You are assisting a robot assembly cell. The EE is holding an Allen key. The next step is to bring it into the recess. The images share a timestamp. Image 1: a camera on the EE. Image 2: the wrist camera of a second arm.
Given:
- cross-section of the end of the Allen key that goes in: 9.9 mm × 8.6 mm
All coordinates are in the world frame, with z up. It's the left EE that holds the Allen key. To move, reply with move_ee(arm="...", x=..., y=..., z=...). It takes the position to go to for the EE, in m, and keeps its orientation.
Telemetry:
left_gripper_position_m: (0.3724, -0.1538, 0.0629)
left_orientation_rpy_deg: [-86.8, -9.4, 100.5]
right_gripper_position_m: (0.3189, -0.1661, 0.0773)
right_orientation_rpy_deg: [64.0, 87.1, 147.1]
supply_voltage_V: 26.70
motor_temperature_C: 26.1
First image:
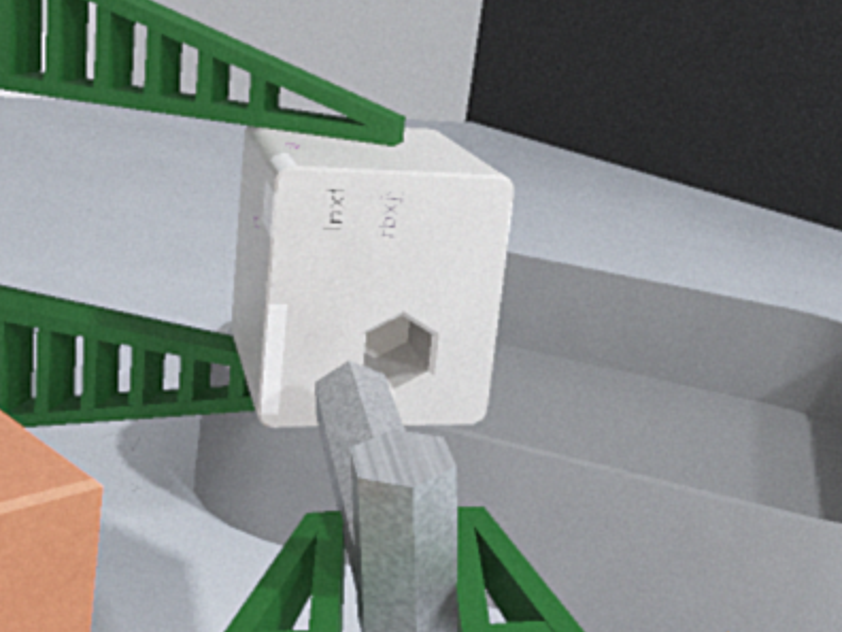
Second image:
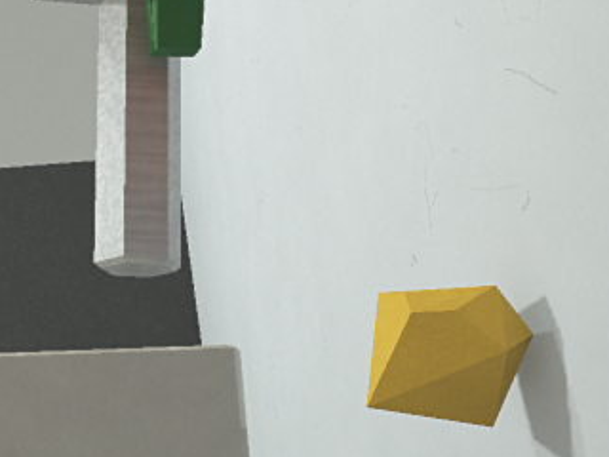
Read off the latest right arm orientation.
[64.0, 87.1, 147.1]

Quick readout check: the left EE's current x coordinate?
0.3724
